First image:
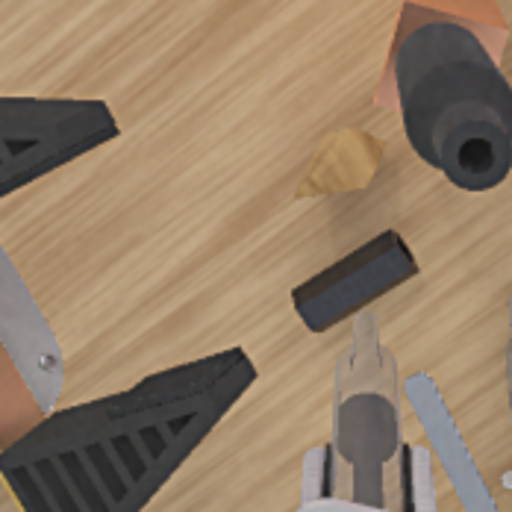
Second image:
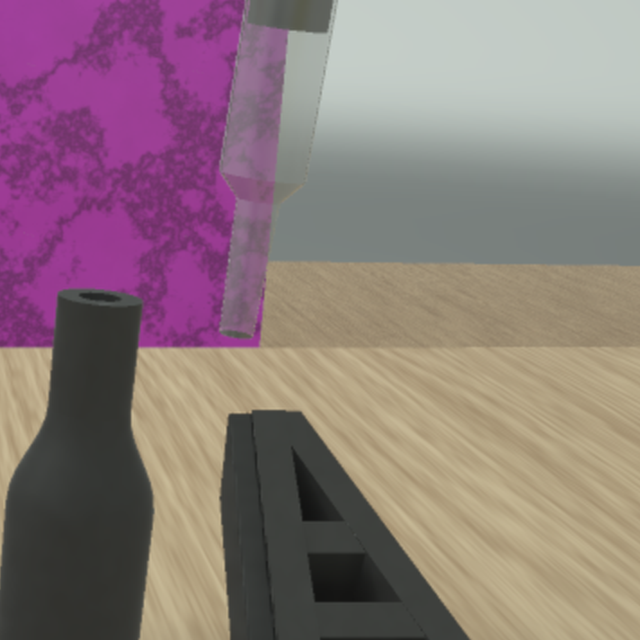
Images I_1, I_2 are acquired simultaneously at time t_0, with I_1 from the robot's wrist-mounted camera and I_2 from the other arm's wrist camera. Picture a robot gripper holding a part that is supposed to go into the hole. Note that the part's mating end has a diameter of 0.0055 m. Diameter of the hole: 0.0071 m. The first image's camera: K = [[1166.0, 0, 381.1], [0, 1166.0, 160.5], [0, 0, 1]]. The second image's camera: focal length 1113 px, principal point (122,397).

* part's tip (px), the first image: (365,321)
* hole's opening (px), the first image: (476,156)
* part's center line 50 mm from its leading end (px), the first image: (367,457)
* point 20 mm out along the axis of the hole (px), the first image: (487,183)
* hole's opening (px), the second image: (100,297)
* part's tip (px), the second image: (236,334)
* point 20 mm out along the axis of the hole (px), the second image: (112,170)
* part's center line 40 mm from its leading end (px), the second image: (289,15)
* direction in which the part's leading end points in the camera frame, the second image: [-0.13, 0.95, 0.28]
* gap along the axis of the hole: 3 mm
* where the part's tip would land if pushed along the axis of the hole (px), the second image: (233,356)
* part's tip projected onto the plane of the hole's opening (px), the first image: (365,315)
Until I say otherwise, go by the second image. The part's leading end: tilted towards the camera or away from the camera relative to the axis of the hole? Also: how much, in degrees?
away, 1°
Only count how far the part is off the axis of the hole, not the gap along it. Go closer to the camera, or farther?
Farther.
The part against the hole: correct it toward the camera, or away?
away
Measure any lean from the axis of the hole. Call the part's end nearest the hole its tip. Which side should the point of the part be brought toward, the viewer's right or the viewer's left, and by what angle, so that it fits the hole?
The viewer's right, 2°
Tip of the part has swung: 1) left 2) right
1
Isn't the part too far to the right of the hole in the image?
Yes
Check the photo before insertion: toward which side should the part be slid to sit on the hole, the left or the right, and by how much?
The left, 20 mm
